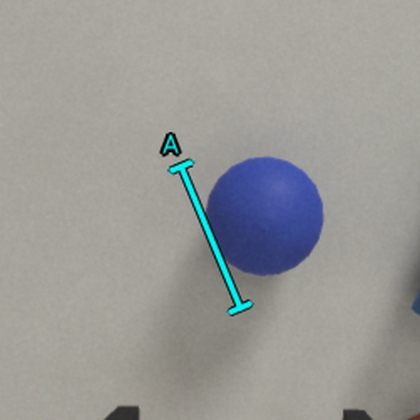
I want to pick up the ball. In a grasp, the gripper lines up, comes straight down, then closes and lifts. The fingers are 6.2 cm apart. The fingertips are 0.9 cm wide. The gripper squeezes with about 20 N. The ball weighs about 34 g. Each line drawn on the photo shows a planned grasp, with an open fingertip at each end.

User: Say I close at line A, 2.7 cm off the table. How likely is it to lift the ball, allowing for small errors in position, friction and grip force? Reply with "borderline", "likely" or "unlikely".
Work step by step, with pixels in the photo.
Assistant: Open fingertips: (181, 166) and (240, 307)
Way in: clear.
The fingers overlap it by 1.1 cm from their tips.
They only catch its edge, so the first finger pushes it aside.
Answer: unlikely
